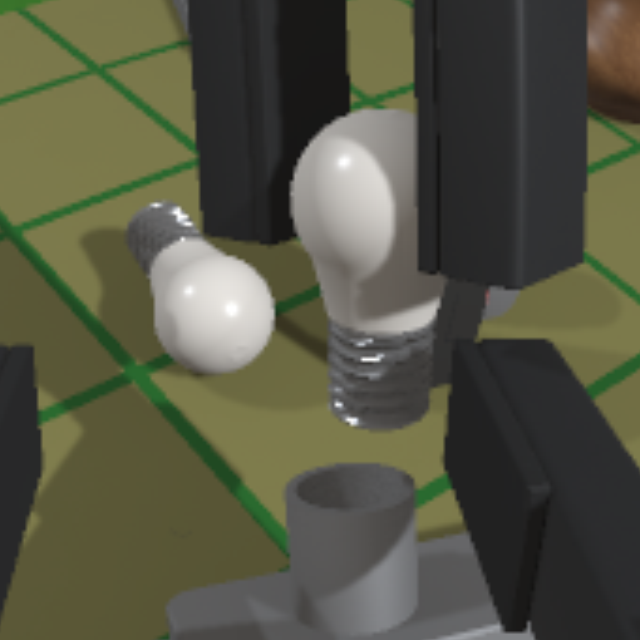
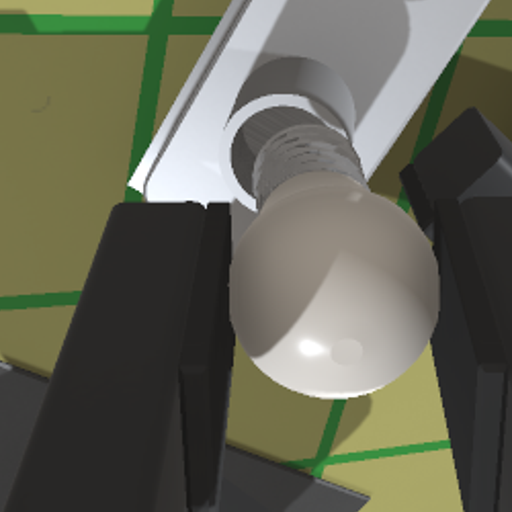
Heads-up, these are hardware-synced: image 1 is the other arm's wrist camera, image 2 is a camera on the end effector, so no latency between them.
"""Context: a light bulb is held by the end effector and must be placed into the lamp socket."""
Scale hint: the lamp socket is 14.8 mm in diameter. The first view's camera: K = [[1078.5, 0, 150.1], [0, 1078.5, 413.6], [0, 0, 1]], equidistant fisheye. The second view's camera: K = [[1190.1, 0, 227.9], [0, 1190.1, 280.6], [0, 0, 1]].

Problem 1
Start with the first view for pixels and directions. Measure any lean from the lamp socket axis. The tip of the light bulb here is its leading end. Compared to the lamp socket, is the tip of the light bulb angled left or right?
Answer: Left.
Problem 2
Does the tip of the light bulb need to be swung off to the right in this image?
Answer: Yes.
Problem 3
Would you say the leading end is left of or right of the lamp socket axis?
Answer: Right
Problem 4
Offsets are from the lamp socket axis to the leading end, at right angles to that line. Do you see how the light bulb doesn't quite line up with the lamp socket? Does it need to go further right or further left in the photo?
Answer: It needs to go further left.
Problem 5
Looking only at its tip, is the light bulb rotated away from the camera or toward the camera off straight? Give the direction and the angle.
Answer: Away from the camera, 10.3°
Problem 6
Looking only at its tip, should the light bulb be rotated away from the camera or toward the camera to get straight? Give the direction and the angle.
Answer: Toward the camera, 10.3°
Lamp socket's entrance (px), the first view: (349, 487)
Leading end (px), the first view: (378, 406)
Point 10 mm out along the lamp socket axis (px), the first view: (345, 418)
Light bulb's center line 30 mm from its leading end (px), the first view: (382, 189)
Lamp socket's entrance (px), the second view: (284, 158)
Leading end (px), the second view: (305, 171)
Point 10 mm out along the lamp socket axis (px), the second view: (277, 185)
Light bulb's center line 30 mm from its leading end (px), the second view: (334, 298)
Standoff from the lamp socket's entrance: 11.5 mm
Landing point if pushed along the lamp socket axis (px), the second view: (311, 140)
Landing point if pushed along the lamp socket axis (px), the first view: (382, 486)
